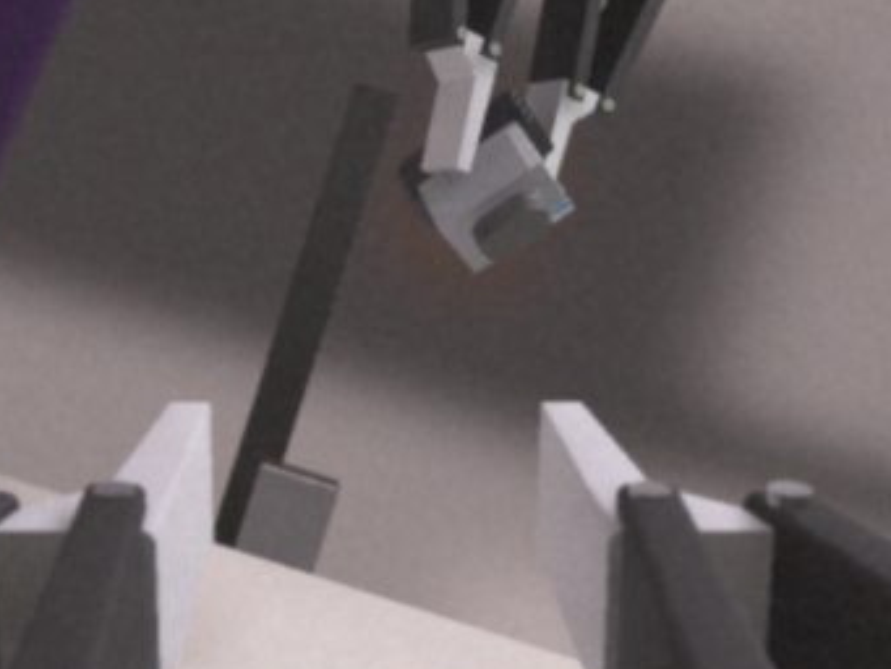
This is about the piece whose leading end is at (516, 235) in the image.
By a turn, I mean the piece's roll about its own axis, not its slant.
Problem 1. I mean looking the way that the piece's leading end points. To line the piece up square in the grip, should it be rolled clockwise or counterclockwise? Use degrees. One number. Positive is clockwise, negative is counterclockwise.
+24.4

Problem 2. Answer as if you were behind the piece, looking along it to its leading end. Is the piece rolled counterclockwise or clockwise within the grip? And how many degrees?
24.4 deg counterclockwise

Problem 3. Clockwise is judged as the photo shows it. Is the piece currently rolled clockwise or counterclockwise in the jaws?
Clockwise
